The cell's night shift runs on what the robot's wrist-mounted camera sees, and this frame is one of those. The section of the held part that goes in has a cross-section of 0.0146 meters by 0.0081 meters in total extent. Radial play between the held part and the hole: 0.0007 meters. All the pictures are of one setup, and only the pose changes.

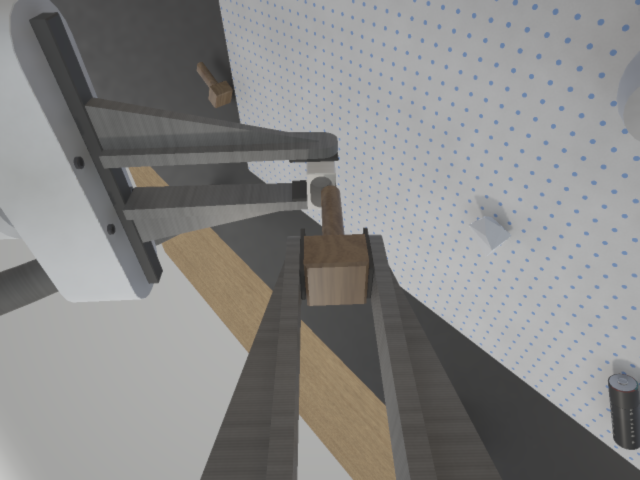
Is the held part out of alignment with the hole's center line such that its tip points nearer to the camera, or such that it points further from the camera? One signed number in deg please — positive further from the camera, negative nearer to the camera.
0
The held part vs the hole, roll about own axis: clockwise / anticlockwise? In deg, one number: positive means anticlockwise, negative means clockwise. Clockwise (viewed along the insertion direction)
1
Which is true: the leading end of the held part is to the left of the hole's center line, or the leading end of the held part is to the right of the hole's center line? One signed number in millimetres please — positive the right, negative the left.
4
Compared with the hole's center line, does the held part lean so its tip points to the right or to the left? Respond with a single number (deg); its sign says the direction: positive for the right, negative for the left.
0
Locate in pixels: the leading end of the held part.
(330, 199)
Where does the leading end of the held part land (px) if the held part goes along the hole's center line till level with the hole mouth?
(330, 196)
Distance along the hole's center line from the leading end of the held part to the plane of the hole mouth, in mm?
3 mm

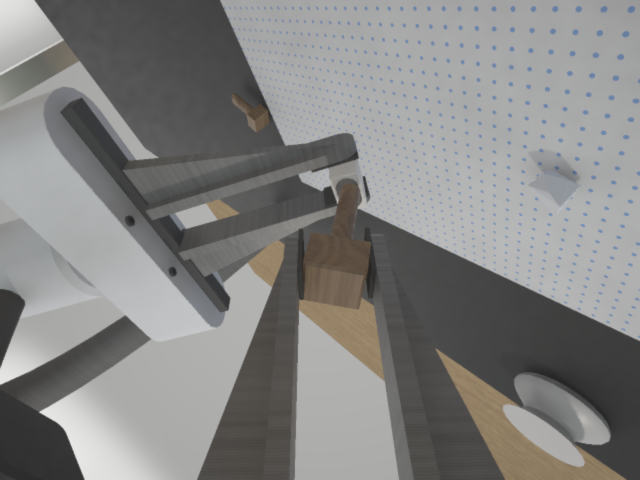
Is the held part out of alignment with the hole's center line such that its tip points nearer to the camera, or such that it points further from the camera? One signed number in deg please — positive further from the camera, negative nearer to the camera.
-1
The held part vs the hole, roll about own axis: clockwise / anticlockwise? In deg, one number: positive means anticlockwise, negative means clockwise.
-22
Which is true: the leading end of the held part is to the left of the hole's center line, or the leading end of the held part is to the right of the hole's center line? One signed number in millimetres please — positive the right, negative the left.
0
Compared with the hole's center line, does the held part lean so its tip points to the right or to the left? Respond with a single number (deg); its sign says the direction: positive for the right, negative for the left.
11
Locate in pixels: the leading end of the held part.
(349, 197)
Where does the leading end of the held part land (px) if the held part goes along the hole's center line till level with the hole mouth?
(349, 194)
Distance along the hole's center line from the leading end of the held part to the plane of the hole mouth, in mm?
2 mm

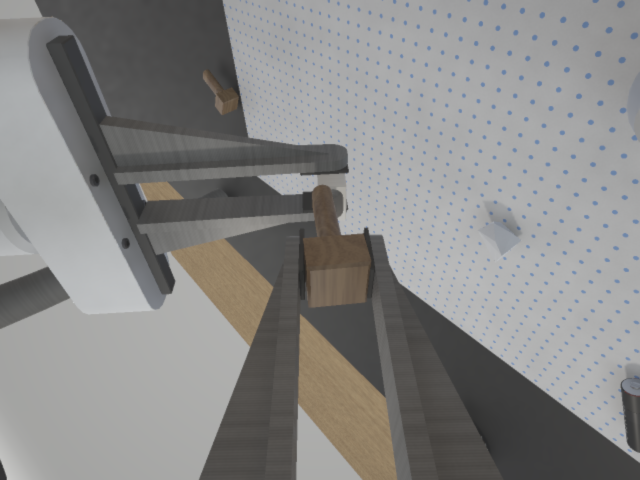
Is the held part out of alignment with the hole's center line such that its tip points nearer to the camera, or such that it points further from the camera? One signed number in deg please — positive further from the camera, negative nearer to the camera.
-1
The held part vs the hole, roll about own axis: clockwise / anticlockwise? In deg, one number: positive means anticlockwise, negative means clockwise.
-1
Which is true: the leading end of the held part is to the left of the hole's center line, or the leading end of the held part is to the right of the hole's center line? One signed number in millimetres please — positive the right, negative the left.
-4
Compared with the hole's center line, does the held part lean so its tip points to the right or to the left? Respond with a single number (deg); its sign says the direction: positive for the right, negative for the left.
-5
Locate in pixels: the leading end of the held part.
(321, 199)
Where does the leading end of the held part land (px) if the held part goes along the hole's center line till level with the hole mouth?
(321, 198)
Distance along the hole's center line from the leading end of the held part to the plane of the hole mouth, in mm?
1 mm

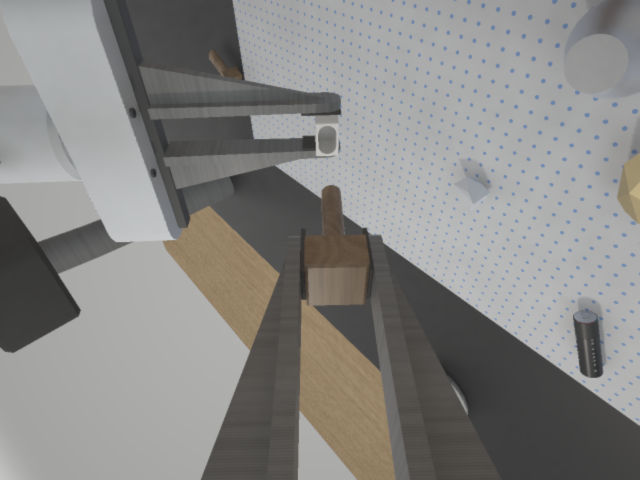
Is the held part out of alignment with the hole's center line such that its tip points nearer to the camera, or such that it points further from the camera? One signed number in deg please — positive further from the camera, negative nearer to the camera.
0
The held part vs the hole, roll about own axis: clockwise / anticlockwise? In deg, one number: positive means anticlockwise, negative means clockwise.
0
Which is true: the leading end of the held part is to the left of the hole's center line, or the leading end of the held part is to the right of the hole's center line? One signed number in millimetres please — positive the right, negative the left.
0
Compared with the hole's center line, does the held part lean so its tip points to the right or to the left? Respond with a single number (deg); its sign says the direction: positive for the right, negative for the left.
0
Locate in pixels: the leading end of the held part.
(331, 199)
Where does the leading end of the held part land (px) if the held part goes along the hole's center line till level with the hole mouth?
(327, 140)
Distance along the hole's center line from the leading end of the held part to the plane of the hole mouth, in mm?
51 mm

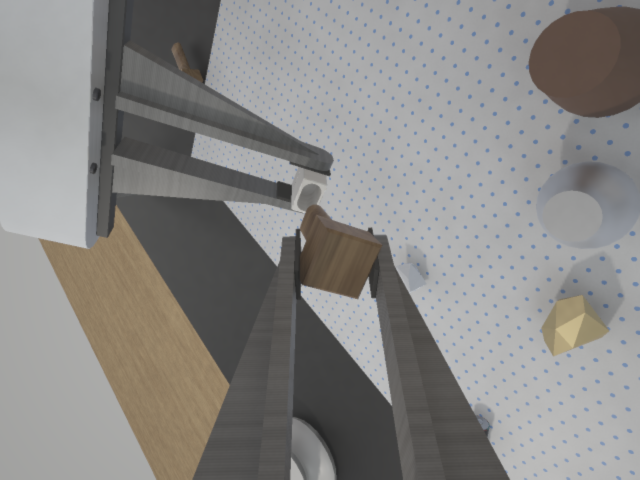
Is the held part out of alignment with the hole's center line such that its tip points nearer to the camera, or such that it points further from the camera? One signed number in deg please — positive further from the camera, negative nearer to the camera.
17
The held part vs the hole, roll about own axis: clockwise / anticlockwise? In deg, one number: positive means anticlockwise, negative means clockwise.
-3
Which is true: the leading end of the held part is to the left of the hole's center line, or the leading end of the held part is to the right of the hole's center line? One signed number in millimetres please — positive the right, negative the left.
1
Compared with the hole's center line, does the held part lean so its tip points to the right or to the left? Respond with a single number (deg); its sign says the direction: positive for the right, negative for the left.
-11
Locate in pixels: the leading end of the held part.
(311, 220)
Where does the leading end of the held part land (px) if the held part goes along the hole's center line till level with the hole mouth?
(310, 194)
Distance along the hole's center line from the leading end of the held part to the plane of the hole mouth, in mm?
21 mm

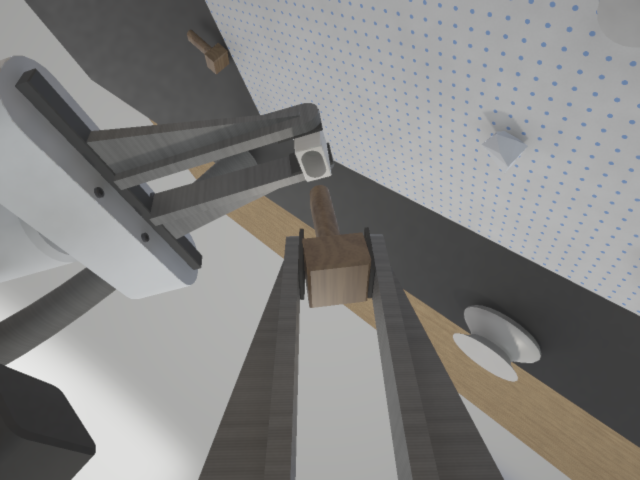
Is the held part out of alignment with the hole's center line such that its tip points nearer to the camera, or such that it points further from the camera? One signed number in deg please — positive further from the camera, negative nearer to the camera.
9
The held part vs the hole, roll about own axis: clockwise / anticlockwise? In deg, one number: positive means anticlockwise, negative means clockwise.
-15
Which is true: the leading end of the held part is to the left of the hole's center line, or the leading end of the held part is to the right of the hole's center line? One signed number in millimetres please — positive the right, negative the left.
1
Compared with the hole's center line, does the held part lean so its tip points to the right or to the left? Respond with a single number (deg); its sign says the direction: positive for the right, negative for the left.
-3
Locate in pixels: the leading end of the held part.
(319, 199)
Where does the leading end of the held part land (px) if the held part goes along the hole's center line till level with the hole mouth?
(315, 169)
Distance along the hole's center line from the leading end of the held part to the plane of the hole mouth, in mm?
19 mm

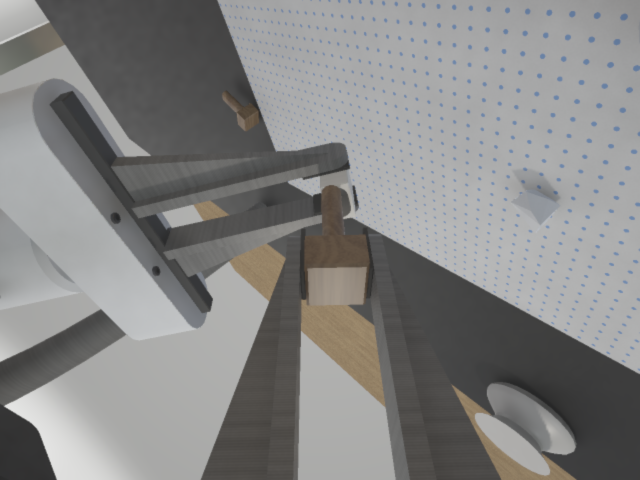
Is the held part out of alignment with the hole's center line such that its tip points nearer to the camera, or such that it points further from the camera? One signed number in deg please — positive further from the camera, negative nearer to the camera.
0
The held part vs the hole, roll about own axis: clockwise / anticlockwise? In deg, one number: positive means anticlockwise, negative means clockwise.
-13
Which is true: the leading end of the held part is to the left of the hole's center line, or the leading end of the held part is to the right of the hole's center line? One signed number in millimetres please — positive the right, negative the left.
-3
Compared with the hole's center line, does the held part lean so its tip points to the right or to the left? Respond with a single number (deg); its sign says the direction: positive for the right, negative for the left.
0
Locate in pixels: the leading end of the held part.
(331, 199)
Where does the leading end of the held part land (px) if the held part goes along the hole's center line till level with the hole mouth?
(331, 199)
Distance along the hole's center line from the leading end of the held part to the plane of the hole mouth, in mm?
0 mm

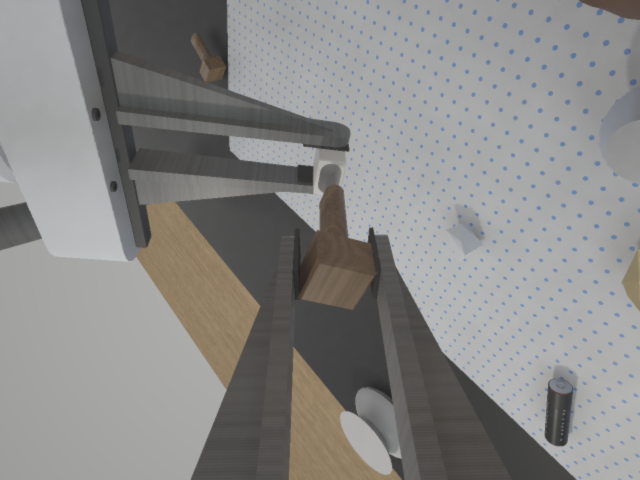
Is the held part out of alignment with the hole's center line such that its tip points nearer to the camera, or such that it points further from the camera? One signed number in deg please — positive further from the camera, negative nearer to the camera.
0
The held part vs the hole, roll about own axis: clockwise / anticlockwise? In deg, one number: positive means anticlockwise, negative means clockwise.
-10
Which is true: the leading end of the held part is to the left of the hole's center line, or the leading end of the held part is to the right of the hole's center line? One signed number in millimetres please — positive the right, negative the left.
0
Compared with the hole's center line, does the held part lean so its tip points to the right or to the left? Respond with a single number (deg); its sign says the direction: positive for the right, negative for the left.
0
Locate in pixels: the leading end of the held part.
(331, 198)
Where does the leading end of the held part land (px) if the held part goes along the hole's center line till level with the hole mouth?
(330, 179)
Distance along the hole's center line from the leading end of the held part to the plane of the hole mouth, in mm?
14 mm
